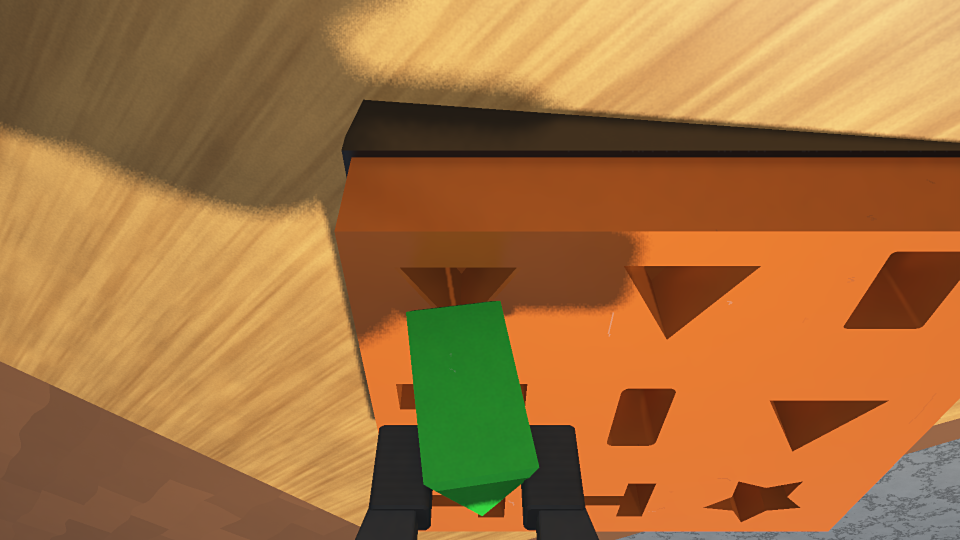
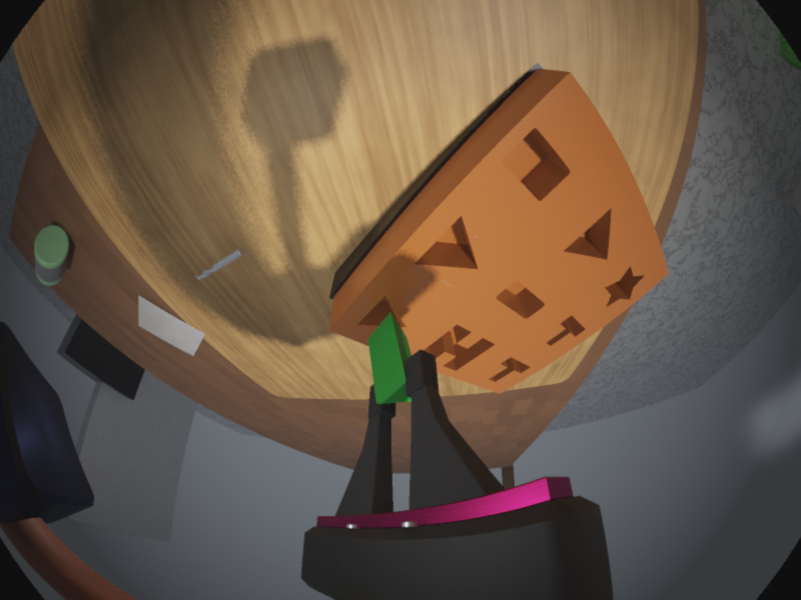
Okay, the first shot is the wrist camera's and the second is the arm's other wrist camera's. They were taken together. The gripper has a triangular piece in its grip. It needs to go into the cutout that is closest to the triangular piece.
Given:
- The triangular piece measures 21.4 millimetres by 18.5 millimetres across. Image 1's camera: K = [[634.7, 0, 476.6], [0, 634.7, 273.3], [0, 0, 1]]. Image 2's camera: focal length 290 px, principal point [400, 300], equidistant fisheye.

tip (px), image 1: [453, 319]
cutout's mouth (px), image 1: [458, 292]
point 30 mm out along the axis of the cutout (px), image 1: [455, 403]
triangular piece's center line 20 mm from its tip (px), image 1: [465, 393]
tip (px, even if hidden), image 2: [388, 328]
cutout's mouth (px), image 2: [383, 317]
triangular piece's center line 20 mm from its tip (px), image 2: [394, 357]
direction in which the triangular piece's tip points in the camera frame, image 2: [-0.17, -0.61, 0.77]
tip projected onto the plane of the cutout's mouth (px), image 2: [388, 321]
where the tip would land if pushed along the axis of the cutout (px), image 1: [454, 304]
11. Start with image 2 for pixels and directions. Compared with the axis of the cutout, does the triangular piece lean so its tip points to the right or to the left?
left
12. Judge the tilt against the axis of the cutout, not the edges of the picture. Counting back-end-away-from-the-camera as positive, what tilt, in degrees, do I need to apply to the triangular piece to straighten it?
6 degrees
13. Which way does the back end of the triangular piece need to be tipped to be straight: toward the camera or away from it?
The back end needs to be tipped away from the camera.
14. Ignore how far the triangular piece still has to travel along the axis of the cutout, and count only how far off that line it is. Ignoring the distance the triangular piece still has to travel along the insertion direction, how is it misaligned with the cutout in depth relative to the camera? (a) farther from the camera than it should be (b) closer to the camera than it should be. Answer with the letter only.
a
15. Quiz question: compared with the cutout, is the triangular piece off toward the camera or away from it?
Away from it
